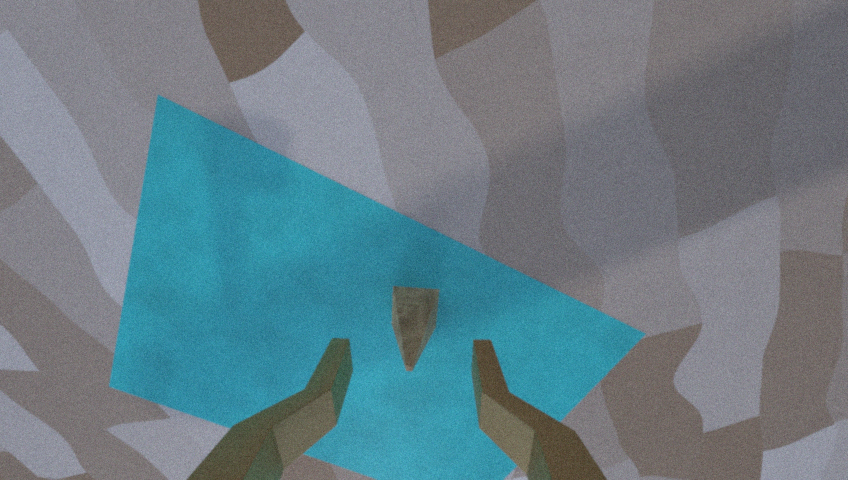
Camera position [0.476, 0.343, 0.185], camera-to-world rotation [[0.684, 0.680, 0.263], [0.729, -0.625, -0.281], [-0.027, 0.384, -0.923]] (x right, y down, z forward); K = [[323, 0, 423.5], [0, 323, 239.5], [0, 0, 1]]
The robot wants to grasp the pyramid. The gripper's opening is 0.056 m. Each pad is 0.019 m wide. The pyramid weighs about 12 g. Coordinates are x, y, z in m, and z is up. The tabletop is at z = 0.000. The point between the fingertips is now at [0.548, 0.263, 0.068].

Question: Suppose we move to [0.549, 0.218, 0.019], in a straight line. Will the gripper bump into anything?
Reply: Yes.

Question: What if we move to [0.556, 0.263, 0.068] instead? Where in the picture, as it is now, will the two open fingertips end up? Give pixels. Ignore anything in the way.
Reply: [364, 365] and [483, 366]

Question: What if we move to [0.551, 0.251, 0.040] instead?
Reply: [352, 333] and [452, 334]

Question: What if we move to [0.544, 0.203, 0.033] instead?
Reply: [293, 361] and [384, 362]

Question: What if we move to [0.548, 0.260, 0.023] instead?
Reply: [365, 303] and [459, 304]

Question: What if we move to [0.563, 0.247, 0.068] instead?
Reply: [352, 390] and [466, 392]

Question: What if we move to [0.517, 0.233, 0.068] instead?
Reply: [259, 350] and [379, 351]

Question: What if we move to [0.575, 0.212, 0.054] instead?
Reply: [333, 412] and [431, 413]
